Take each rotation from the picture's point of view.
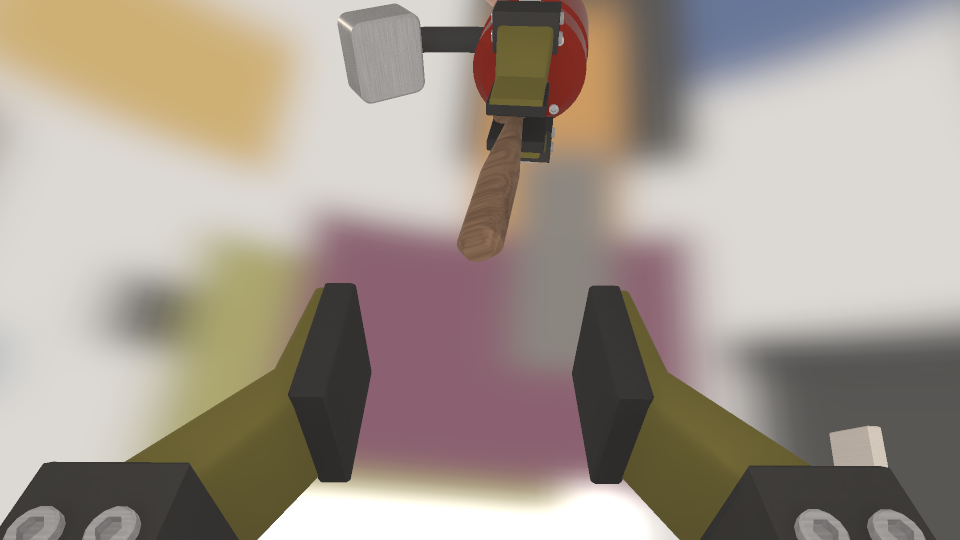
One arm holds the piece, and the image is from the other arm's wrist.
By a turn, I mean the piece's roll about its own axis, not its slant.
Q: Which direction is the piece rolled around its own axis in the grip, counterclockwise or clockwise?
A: Counterclockwise
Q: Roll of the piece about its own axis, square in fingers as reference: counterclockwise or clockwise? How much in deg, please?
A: Counterclockwise, 26°
